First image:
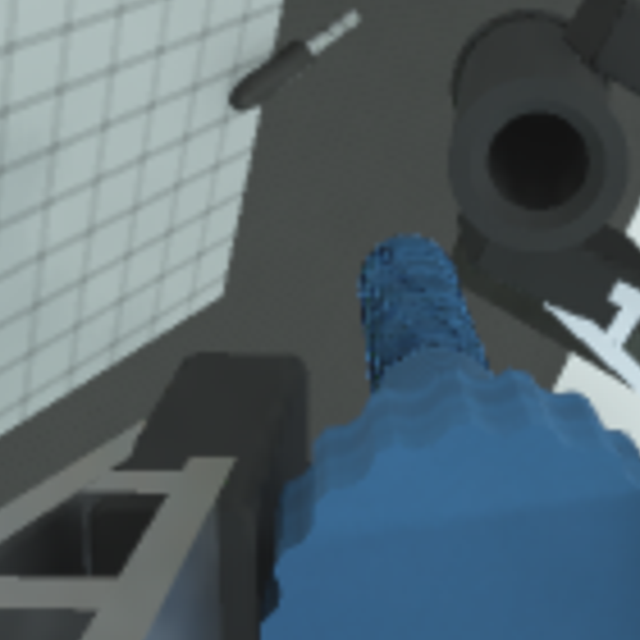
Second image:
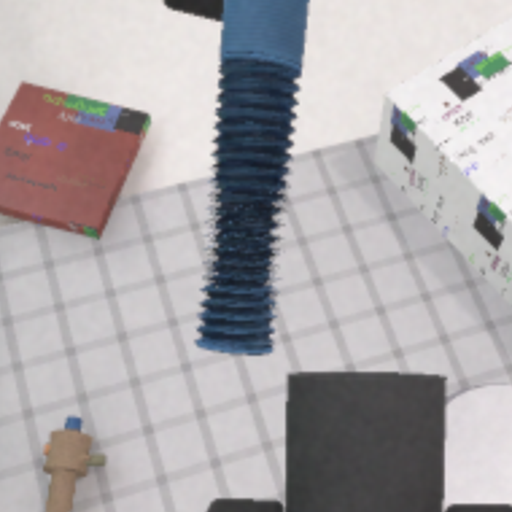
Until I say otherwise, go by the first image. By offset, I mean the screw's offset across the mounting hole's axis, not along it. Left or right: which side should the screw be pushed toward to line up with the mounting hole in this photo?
right
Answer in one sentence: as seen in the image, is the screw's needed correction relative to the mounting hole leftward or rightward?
Its needed correction is rightward.
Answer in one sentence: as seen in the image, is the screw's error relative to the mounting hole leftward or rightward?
Its error is leftward.
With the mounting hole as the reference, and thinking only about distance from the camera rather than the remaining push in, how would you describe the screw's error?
Further from the camera than the target
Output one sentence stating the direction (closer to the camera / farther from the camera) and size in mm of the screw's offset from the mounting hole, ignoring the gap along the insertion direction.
The screw is 15 mm farther from the camera.
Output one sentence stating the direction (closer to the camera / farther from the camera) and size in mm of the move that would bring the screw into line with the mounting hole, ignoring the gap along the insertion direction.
Move it 15 mm closer to the camera.
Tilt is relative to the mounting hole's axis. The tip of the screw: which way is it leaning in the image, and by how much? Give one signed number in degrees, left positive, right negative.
8°
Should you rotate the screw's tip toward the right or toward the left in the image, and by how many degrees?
Toward the right, 8°
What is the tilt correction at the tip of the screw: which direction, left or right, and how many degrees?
Right, 8°
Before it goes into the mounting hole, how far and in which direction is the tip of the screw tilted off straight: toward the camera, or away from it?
3° away from the camera
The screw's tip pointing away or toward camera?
away
